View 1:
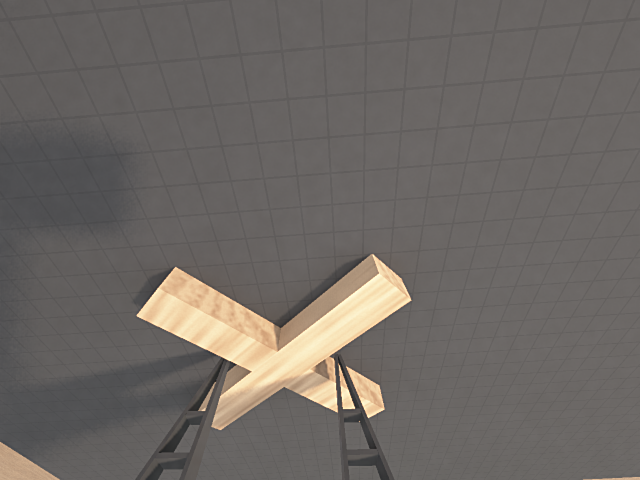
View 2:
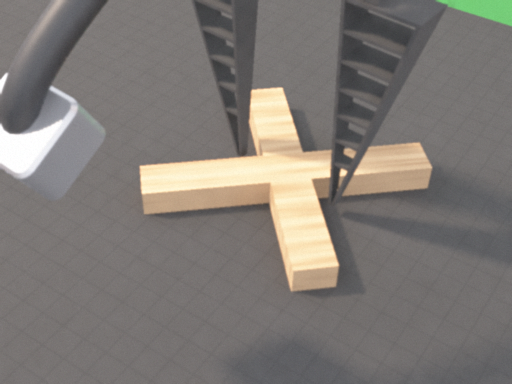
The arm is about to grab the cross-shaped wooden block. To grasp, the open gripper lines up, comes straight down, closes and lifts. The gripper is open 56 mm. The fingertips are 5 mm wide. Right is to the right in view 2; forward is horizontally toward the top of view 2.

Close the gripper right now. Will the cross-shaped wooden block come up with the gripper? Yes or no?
Yes
